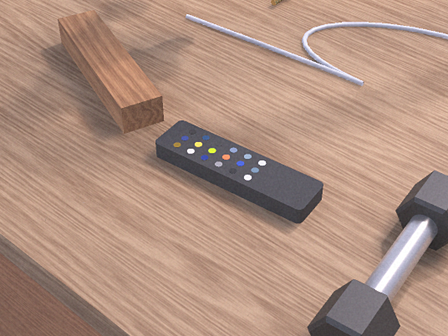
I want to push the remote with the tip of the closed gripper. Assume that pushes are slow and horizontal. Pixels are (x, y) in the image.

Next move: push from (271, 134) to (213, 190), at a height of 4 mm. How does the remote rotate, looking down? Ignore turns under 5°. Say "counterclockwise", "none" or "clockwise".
counterclockwise
